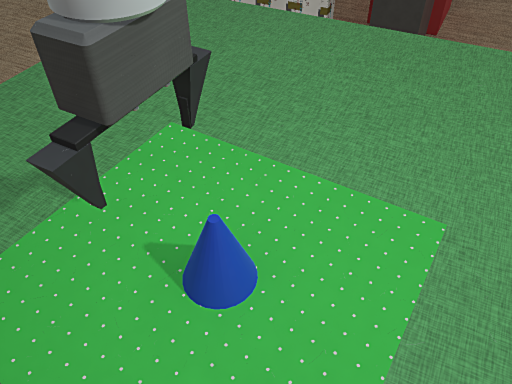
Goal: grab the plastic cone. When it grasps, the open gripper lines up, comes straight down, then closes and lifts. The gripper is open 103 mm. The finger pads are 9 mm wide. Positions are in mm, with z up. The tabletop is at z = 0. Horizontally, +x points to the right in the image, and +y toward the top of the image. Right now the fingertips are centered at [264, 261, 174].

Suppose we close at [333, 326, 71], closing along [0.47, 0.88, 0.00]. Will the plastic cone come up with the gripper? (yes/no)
no
